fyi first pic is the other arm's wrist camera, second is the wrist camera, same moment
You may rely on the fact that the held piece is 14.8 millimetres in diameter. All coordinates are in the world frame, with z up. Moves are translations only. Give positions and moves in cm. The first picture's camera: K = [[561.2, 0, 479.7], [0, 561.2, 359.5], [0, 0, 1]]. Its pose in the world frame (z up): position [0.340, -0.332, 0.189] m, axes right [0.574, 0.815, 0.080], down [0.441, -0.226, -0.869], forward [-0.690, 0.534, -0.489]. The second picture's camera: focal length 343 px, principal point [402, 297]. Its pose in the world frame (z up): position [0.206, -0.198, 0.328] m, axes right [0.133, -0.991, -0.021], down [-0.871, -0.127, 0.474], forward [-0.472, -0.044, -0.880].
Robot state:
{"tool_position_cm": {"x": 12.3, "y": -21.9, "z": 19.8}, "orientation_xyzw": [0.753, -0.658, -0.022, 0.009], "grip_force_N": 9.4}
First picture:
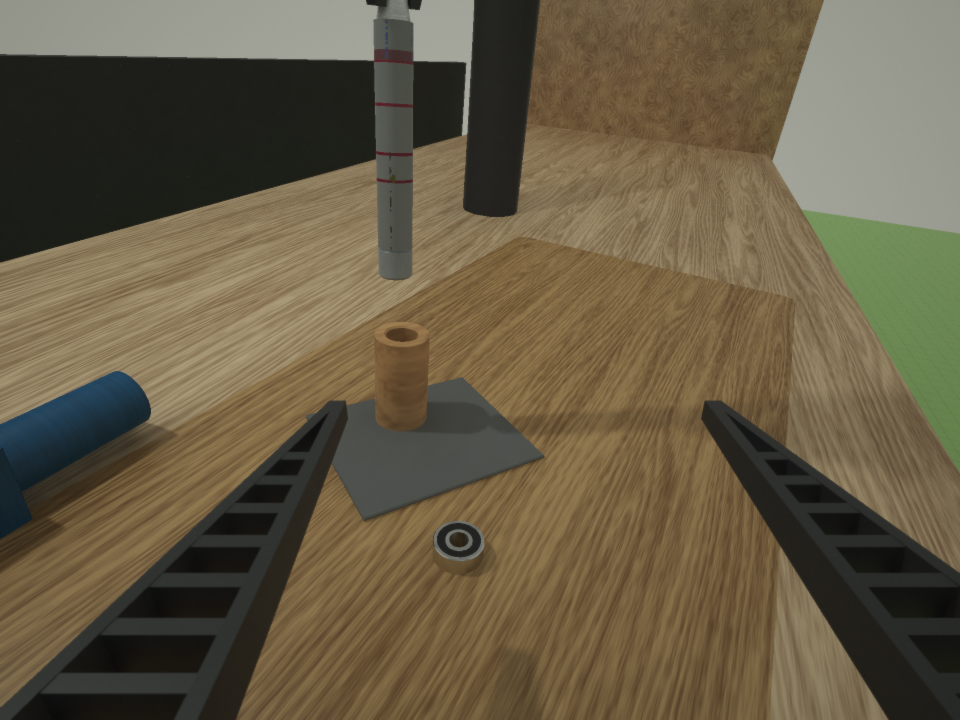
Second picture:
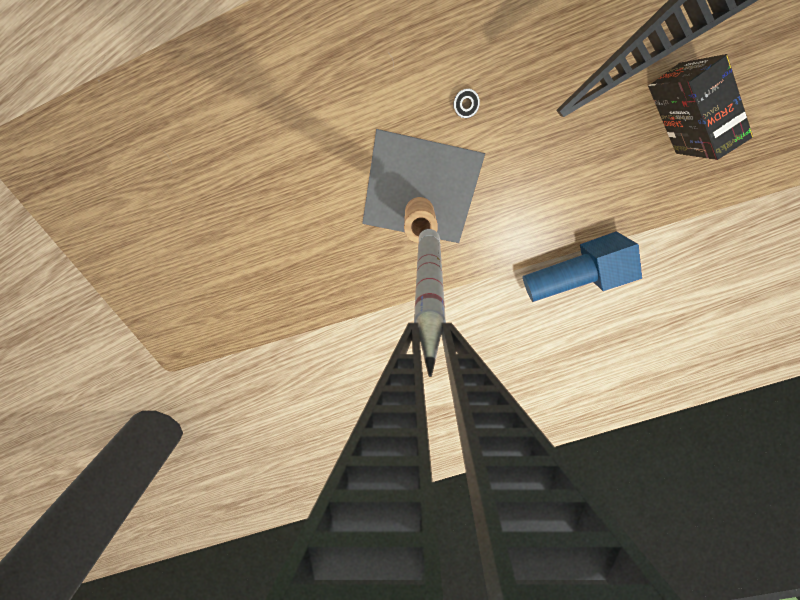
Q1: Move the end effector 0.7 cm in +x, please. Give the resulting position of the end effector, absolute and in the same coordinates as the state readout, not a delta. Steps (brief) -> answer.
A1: Now at {"x": 12.3, "y": -21.9, "z": 19.8}
Move by {"x": 0.7, "y": 0.0, "z": 0.0}
x: 12.3 + 0.7 = 13.0
y: -21.9 + 0.0 = -21.9
z: 19.8 + 0.0 = 19.8
Answer: {"x": 13.0, "y": -21.9, "z": 19.8}
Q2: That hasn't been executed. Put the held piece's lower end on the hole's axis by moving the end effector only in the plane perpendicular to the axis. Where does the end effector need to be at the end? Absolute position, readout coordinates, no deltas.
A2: {"x": 12.1, "y": -21.4, "z": 19.8}
